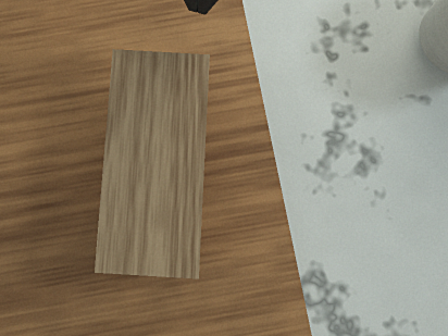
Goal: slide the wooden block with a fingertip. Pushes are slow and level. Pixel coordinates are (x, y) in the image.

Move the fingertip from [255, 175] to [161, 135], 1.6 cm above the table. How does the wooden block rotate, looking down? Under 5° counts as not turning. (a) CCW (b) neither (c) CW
a

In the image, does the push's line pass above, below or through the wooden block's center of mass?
Above it

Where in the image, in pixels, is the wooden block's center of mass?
[156, 166]
